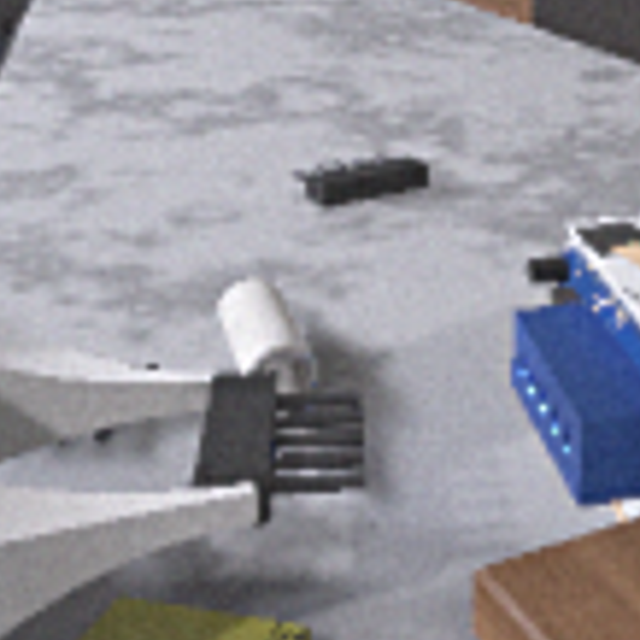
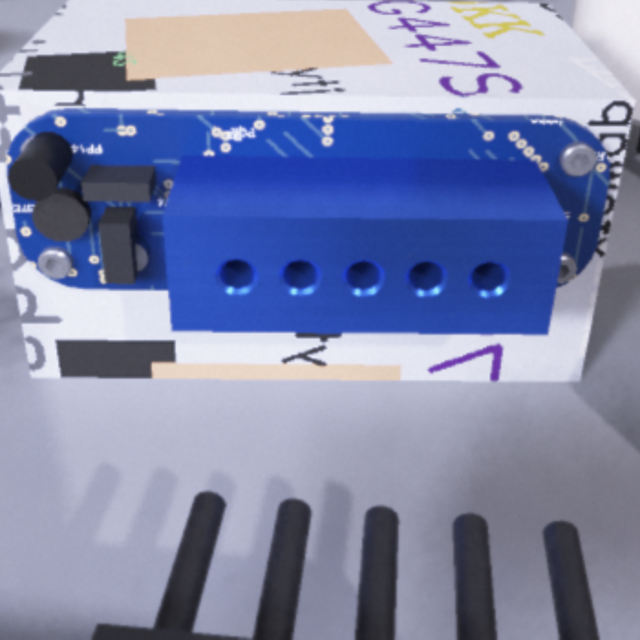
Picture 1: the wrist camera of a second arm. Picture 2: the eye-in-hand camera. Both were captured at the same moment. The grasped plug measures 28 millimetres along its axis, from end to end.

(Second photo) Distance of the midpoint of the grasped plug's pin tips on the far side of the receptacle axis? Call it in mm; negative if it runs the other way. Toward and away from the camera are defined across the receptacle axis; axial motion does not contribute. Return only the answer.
2.7

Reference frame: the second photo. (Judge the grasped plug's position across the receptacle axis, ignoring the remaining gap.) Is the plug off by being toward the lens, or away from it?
Away from the lens, 2.7 mm.

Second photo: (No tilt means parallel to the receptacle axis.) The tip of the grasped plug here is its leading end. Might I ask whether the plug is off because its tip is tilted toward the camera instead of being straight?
No

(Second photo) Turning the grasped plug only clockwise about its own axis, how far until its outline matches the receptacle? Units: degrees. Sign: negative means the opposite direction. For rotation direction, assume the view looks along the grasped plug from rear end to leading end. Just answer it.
1
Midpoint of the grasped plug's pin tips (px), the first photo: (363, 437)
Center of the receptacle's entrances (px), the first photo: (543, 401)
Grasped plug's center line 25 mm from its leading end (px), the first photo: (220, 444)
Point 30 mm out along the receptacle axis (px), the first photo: (385, 421)
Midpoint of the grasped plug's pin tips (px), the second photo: (381, 518)
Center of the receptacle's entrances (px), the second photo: (363, 277)
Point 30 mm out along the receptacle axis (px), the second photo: (380, 461)
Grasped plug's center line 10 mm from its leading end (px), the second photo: (375, 619)
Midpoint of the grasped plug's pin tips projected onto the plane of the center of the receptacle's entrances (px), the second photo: (362, 295)
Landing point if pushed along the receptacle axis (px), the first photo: (543, 414)
